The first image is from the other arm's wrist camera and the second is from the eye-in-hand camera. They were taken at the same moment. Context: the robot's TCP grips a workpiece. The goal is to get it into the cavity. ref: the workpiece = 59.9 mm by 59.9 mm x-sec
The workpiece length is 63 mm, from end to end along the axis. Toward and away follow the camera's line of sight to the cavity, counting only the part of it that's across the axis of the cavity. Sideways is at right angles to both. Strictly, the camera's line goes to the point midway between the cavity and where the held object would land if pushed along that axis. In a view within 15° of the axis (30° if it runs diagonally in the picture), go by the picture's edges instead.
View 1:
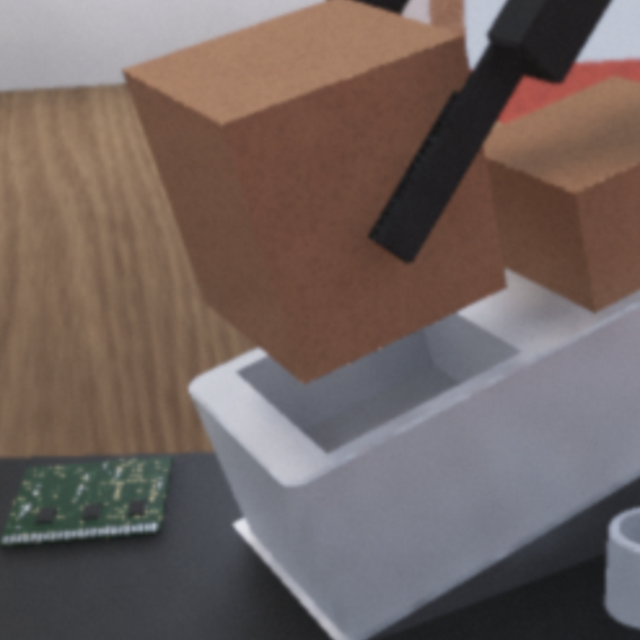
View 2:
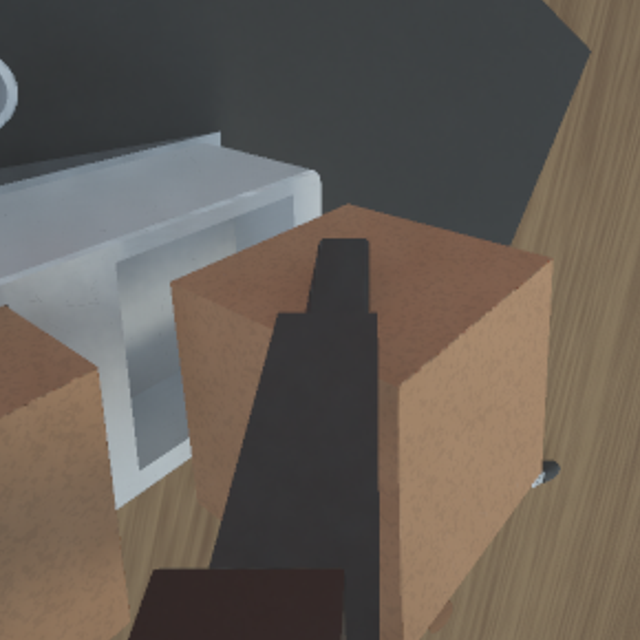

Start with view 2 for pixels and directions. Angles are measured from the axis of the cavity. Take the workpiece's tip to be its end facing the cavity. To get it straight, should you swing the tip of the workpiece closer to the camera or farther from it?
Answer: closer
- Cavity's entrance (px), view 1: (373, 361)
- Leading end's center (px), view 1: (352, 296)
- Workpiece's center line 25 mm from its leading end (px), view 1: (328, 207)
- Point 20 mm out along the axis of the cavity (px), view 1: (353, 298)
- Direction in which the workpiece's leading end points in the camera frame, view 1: [0.14, 0.76, 0.64]
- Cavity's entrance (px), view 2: (222, 322)
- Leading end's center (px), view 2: (278, 340)
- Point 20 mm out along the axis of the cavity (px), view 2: (271, 346)
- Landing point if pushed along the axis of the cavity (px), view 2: (224, 315)
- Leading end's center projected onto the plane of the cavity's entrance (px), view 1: (373, 365)
